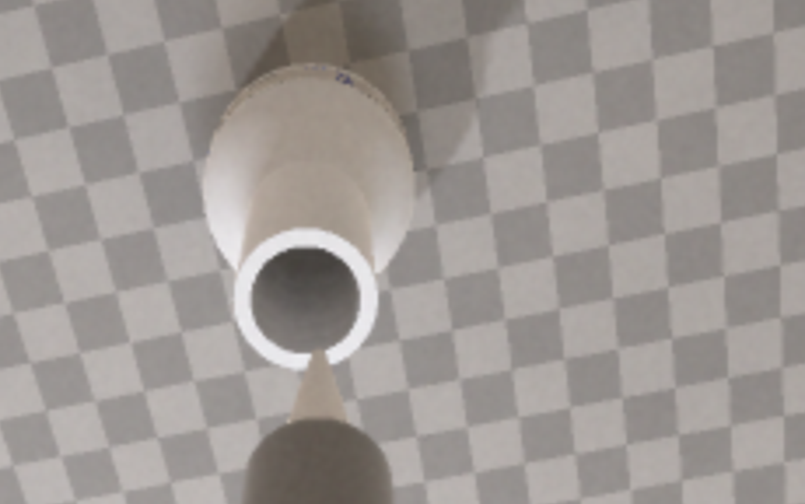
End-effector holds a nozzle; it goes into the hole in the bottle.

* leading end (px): (318, 356)
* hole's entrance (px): (305, 301)
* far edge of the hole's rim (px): (304, 354)
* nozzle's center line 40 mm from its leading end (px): (317, 480)
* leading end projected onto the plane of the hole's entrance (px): (319, 300)
